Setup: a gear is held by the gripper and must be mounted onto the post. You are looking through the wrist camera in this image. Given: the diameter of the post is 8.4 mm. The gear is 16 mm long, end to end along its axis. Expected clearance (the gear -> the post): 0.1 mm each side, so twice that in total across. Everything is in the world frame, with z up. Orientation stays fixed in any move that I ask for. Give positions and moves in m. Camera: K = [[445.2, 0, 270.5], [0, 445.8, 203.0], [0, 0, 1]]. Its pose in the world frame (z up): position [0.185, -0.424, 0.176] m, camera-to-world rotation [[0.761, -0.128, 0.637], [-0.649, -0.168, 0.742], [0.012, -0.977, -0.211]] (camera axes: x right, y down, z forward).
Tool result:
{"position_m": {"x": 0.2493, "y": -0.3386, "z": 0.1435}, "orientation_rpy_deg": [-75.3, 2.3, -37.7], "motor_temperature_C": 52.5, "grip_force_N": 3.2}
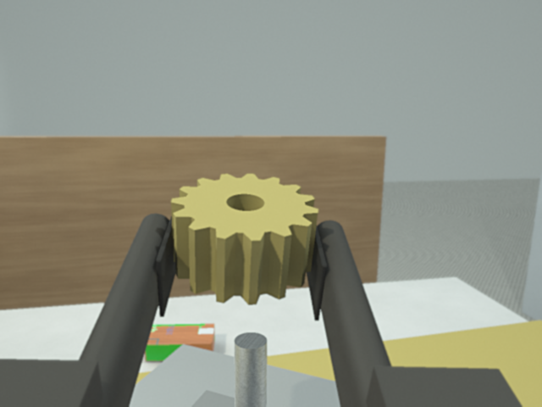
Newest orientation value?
[-75.3, 2.3, -37.7]

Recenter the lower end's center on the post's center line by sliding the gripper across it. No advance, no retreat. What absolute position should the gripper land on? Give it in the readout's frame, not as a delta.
{"x": 0.2518, "y": -0.3385, "z": 0.1435}
